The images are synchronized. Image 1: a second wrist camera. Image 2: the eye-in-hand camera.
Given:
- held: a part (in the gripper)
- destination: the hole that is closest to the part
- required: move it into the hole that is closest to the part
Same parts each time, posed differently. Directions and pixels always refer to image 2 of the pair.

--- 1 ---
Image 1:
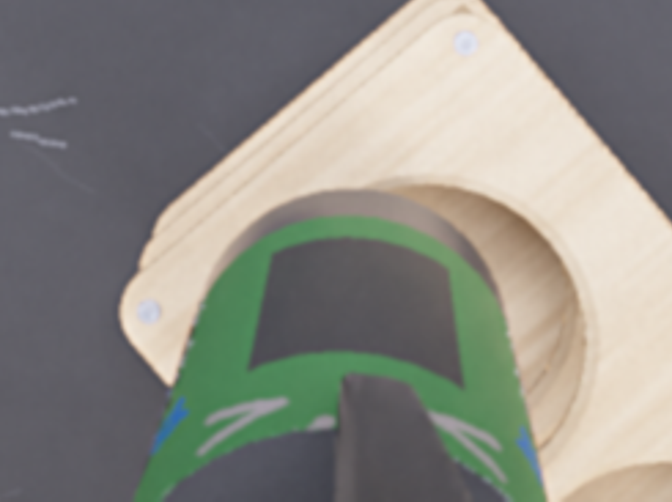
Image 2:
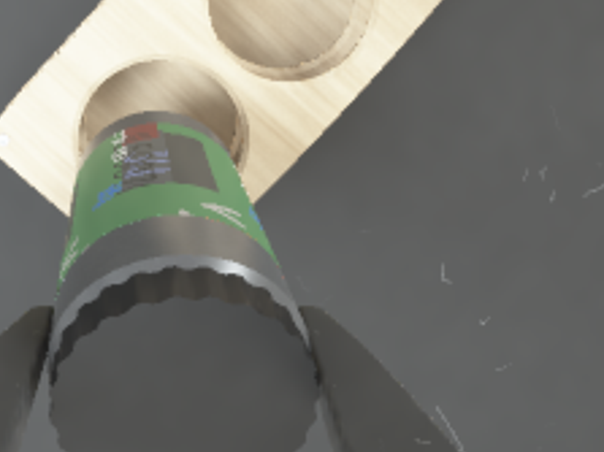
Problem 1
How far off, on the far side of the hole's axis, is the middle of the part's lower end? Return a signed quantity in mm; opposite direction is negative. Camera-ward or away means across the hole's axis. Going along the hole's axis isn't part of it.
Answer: 12.9

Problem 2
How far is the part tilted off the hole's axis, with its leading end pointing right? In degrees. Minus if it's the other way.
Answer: -3

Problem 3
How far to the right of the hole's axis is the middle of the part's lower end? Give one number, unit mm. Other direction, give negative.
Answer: -1.5

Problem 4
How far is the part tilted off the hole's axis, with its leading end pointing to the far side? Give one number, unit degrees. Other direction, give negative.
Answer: -1

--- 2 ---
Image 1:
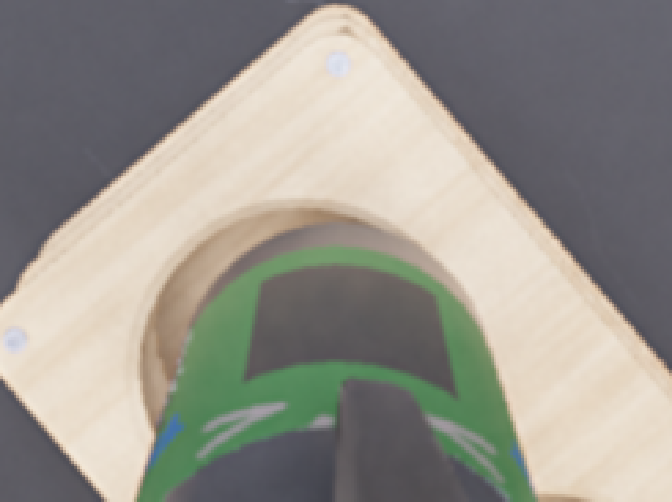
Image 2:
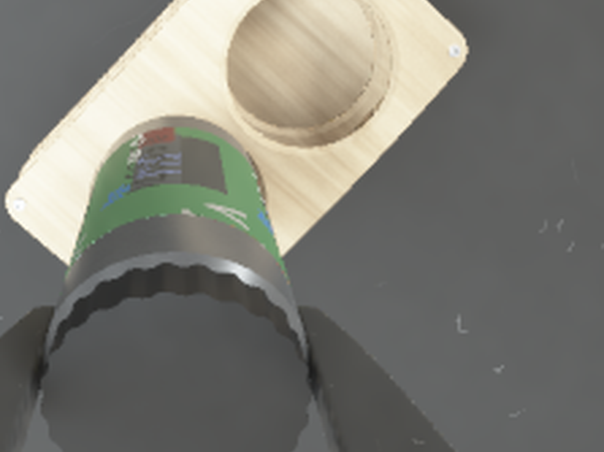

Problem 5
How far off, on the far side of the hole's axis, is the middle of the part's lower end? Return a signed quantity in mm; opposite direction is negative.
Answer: -5.8

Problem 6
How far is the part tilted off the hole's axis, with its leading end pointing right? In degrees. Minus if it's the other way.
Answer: 0

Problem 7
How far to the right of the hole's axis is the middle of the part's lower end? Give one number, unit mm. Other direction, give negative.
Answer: -0.3

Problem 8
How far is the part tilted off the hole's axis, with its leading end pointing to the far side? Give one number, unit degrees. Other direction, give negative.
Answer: 0

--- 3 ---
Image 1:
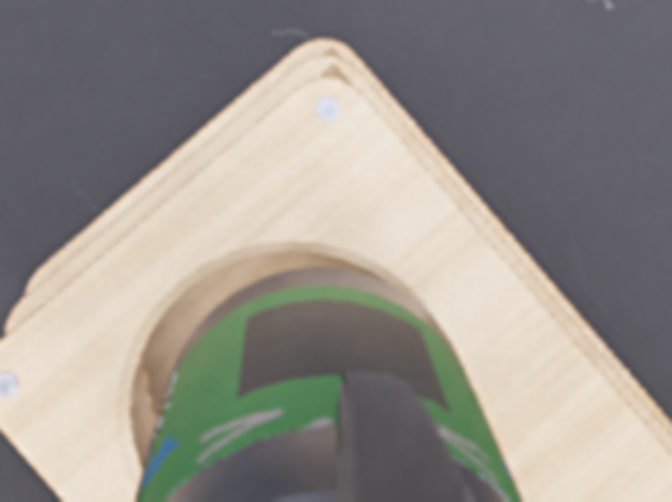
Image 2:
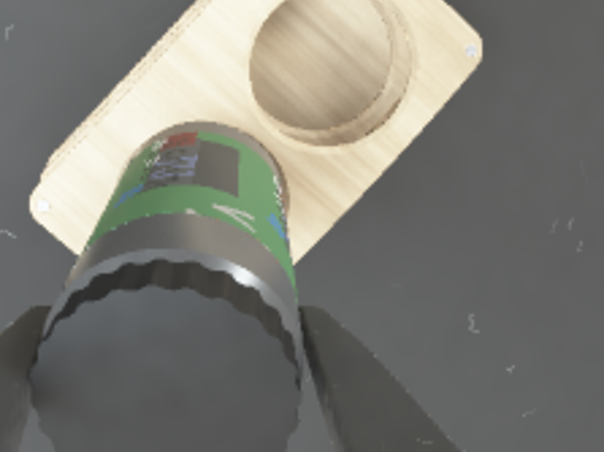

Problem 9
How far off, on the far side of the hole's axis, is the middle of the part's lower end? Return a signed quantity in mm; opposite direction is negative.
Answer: -4.5

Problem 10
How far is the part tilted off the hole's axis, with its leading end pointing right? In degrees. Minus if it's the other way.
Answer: 6

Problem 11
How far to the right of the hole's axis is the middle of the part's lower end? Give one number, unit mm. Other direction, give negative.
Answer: 0.6

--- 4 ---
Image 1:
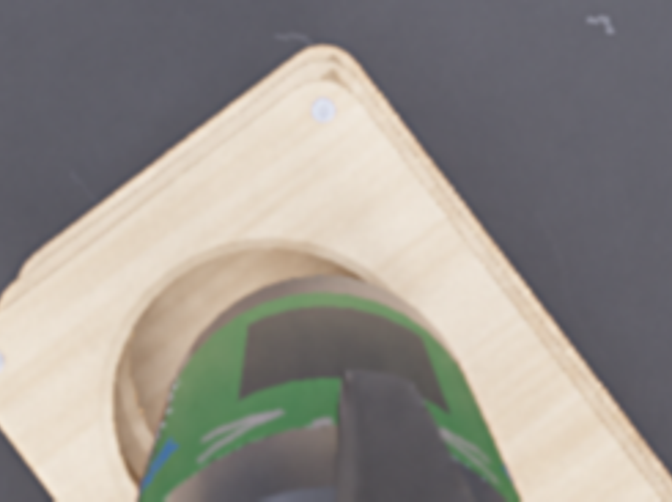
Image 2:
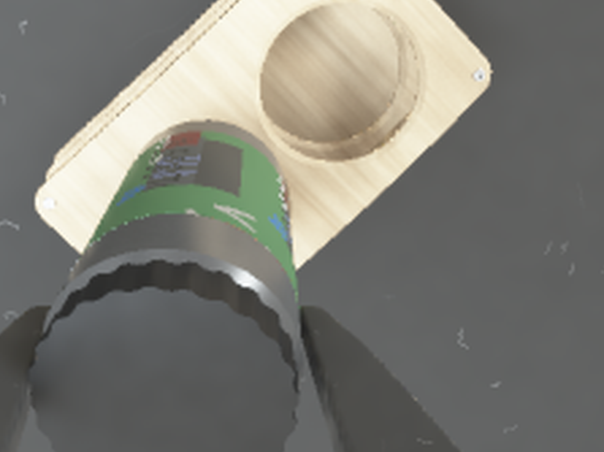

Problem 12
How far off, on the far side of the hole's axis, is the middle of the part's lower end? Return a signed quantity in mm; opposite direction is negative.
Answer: -8.5

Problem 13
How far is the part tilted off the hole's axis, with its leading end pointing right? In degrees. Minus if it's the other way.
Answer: 6

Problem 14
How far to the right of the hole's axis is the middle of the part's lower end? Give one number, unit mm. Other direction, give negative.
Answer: 1.2

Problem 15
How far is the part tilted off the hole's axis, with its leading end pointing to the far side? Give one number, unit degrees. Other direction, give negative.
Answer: 2

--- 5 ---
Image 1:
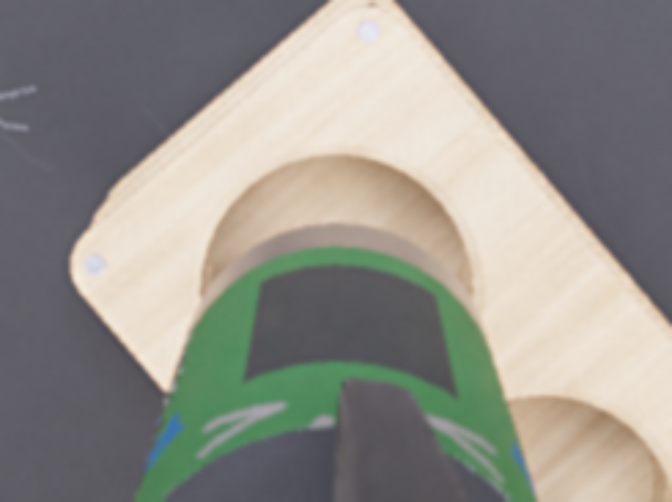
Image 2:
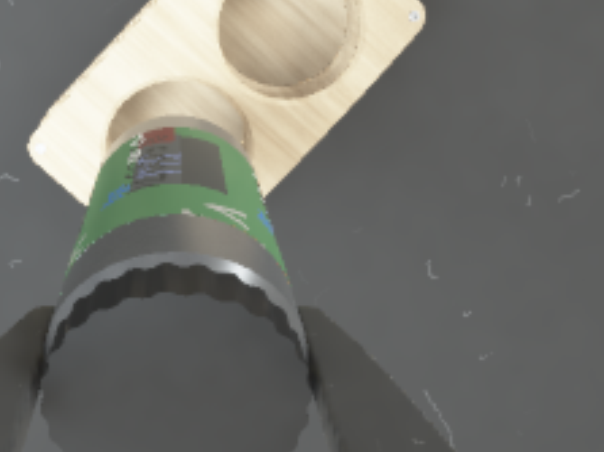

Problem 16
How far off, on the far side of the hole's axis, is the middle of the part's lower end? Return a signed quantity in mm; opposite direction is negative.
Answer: 0.0

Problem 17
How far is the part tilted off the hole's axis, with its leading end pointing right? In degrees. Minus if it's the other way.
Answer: 0

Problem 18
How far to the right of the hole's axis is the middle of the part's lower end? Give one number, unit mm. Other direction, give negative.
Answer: 0.0

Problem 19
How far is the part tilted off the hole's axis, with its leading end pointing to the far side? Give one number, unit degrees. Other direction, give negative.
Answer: 0

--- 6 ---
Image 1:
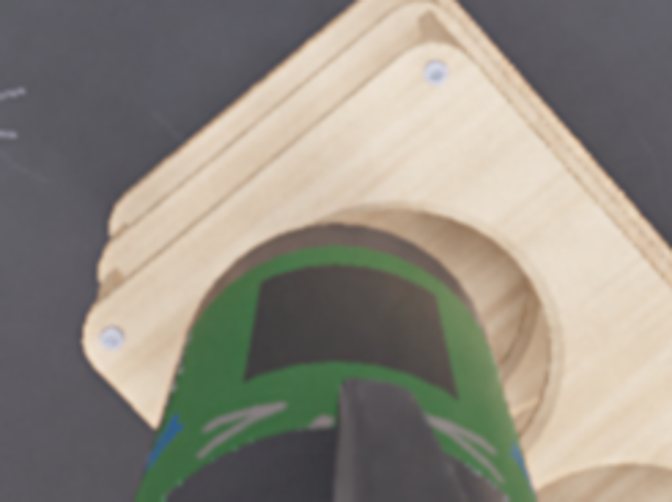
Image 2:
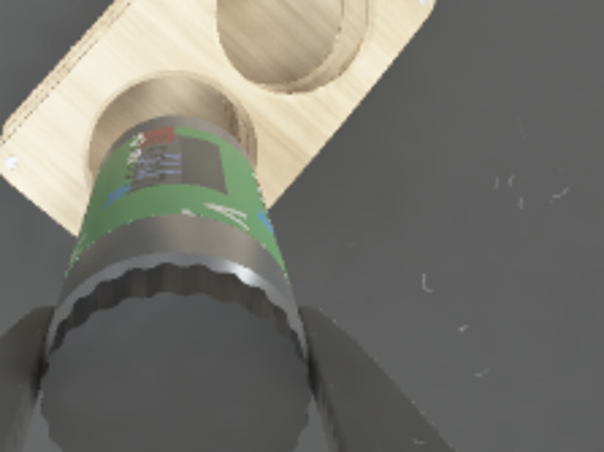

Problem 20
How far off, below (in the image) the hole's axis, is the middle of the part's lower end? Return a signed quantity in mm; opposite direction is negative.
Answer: 9.7

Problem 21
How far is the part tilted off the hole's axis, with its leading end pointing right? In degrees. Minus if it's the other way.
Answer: 10

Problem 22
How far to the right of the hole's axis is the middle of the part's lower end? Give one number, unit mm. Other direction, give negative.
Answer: 0.8

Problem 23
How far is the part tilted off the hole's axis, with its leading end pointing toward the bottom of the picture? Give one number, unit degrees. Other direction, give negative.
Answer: -4
